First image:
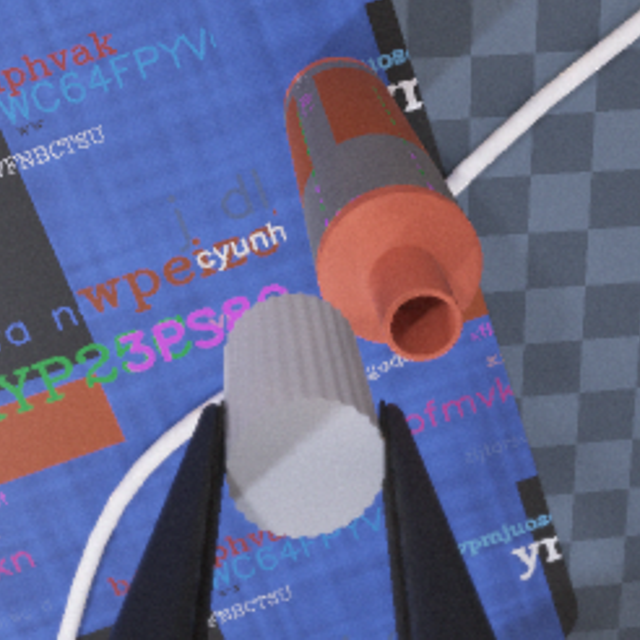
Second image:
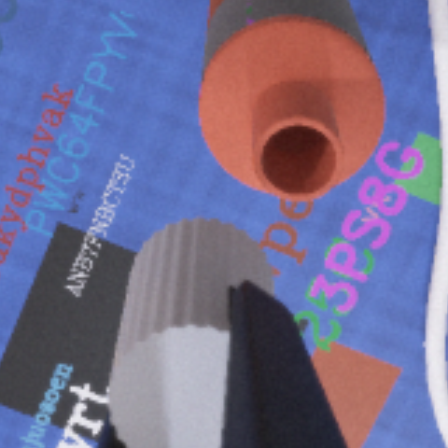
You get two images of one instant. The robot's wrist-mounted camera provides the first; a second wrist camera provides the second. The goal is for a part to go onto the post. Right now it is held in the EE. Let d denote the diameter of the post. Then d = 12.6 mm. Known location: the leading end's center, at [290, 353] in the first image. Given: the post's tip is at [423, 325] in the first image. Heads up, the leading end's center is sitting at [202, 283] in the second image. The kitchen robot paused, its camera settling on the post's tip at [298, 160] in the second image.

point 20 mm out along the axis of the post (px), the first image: [458, 414]
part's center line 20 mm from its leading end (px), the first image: [304, 451]
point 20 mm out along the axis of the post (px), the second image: [309, 240]
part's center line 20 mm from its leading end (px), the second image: [195, 385]
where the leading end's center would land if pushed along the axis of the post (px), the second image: [203, 265]
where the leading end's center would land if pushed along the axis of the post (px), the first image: [288, 336]
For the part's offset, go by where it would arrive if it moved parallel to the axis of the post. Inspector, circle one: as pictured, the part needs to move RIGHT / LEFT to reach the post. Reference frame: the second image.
Right
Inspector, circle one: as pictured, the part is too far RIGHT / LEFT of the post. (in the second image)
Left
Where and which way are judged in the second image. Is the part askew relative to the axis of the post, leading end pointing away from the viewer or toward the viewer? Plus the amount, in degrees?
0 degrees
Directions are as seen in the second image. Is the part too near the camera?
No
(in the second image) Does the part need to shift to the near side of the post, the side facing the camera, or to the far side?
near
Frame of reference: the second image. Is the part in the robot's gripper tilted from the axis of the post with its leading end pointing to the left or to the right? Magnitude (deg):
0 degrees
